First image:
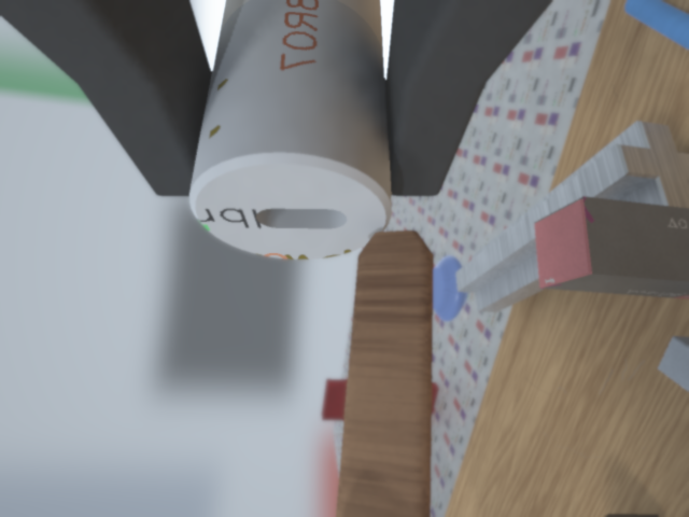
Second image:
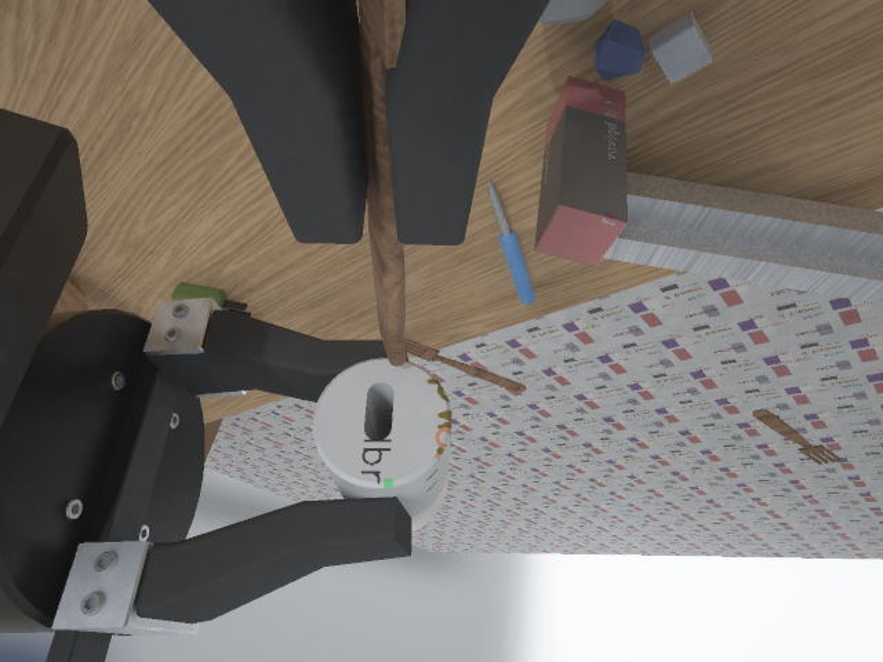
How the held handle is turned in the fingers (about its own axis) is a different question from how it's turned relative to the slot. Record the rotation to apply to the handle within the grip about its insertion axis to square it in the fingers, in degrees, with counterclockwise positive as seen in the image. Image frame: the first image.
-19°
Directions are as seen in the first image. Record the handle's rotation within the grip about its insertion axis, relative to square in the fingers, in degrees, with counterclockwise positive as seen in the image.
+19°
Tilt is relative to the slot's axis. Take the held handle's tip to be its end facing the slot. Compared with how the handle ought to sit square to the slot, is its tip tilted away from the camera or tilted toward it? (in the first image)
Toward it
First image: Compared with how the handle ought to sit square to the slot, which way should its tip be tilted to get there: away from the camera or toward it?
Away from the camera
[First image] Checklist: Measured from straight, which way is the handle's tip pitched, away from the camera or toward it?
The tip is pitched 2° toward the camera.
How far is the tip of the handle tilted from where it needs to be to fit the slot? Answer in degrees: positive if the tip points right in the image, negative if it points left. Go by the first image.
+5°
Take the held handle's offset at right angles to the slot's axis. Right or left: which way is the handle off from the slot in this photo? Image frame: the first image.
It's off to the right.
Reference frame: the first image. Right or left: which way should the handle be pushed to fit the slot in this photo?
It should be pushed to the left.
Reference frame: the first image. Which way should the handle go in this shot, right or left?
It should go left.
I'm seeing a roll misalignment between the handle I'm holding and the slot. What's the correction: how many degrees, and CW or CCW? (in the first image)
19° CW
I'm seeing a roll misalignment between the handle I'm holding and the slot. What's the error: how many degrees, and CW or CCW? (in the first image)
19° CCW
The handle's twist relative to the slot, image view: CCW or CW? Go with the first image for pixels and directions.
CCW
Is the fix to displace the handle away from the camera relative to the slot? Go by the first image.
No
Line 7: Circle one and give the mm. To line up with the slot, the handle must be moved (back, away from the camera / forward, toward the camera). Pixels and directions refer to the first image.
Forward, toward the camera, 2.9 mm
